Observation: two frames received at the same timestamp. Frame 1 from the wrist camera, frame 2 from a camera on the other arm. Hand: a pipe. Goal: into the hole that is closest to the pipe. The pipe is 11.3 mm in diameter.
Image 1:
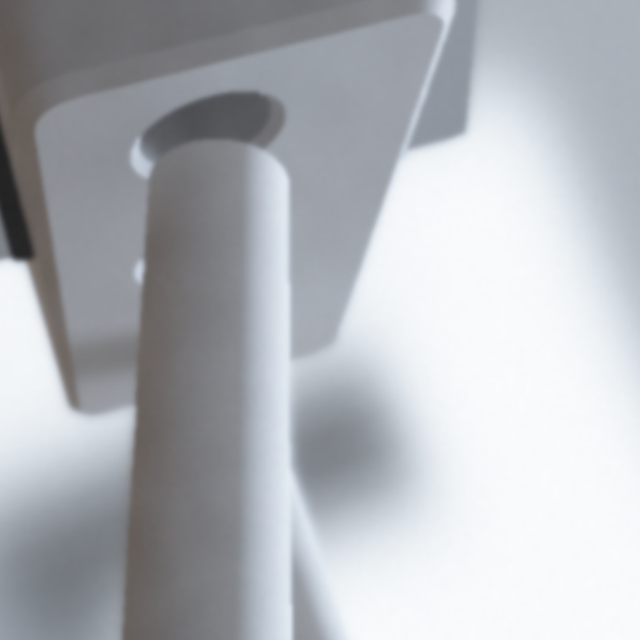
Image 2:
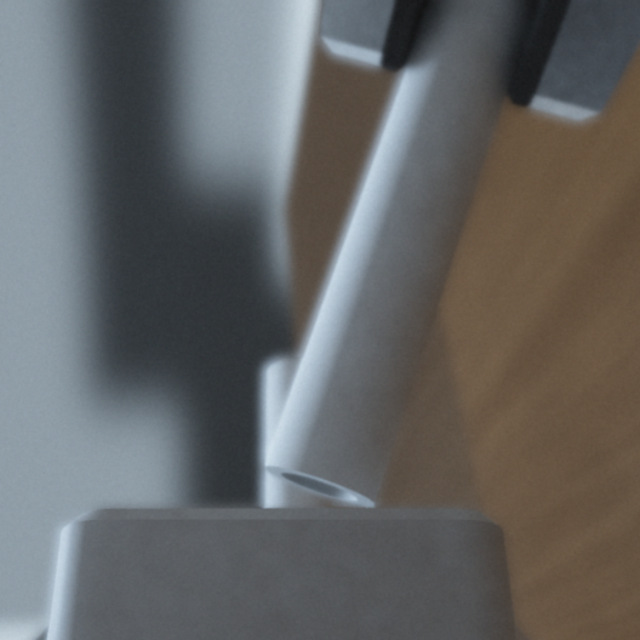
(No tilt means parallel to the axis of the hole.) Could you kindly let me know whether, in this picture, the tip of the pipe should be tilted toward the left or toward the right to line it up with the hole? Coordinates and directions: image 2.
The tip should be tilted toward the right.

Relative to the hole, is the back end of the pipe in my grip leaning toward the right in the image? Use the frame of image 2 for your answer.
Yes

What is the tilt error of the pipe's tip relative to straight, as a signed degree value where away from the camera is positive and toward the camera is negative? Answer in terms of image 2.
+10°

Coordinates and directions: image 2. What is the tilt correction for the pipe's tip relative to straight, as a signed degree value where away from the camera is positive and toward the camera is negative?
-10°

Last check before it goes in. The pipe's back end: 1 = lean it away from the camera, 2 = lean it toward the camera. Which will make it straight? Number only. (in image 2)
1

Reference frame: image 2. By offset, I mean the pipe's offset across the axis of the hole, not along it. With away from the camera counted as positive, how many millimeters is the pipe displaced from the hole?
-1.2 mm

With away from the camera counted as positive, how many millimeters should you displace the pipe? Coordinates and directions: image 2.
1.2 mm

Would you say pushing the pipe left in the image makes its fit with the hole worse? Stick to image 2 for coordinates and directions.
No

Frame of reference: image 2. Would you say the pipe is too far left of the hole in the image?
No
